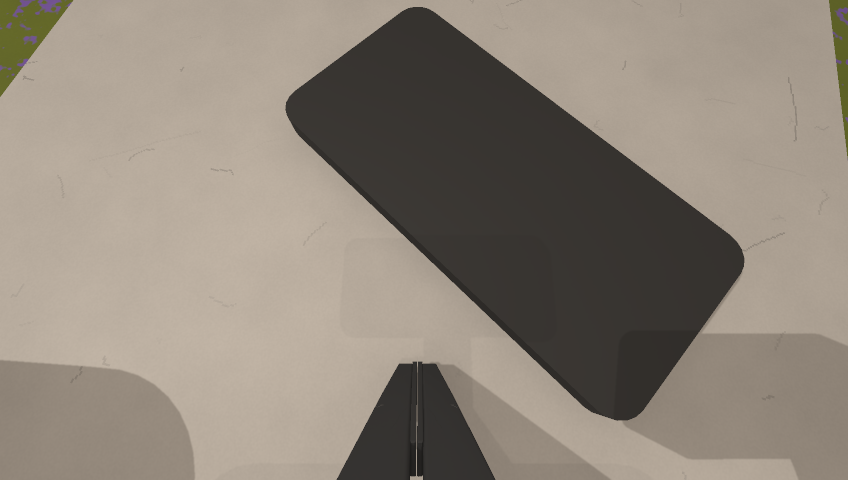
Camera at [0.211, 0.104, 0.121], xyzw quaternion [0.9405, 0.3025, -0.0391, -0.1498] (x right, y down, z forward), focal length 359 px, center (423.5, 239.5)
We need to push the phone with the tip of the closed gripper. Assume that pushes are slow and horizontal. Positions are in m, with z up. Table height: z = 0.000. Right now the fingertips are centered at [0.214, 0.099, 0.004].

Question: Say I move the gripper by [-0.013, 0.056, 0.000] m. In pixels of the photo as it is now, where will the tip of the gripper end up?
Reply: [481, 212]

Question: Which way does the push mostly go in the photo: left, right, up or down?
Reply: up

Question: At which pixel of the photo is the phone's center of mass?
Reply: [498, 181]

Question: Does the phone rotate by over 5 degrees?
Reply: No
